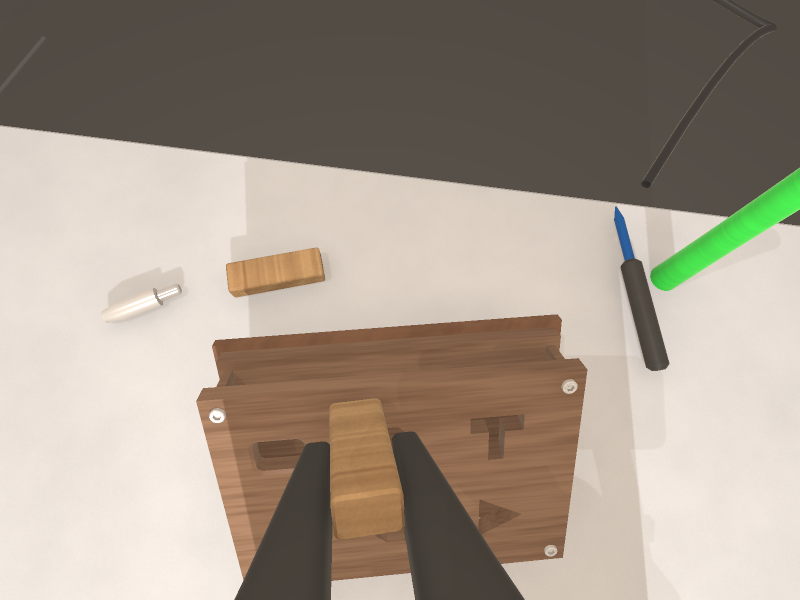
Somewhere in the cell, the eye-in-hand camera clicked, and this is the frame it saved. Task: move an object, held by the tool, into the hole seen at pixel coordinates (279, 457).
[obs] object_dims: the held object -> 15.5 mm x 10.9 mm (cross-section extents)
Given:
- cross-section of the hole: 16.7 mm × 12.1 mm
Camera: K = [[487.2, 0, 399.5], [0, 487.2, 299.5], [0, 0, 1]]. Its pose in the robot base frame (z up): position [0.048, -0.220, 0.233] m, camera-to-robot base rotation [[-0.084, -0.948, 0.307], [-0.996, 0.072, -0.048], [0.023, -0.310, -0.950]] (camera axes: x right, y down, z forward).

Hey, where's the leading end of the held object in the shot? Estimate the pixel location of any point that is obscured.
[356, 416]
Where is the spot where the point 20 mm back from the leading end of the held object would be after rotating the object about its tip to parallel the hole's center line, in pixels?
[355, 463]
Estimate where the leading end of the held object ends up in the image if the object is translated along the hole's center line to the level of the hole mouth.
[356, 404]
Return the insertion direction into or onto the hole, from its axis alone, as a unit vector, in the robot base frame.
[0.67, 0.00, -0.74]
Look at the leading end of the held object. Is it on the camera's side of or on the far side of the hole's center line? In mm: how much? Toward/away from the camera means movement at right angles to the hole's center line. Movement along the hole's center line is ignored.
Camera's side, 24 mm
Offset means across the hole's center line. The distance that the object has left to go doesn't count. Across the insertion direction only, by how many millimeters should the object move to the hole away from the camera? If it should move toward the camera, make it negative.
+24 mm
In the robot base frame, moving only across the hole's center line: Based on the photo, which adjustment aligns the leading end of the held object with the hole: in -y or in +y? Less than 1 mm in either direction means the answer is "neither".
+y
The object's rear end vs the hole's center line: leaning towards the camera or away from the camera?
Towards
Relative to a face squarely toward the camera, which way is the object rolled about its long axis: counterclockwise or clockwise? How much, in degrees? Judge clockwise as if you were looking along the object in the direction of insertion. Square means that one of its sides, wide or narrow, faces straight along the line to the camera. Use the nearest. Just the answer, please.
Clockwise, 1.6°
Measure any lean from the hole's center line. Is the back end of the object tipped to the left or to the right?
right
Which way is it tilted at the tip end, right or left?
left
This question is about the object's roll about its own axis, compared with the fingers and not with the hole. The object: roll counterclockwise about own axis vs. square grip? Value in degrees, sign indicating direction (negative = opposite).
0.0
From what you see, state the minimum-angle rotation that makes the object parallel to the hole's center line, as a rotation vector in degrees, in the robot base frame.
[-3, -10, -3]
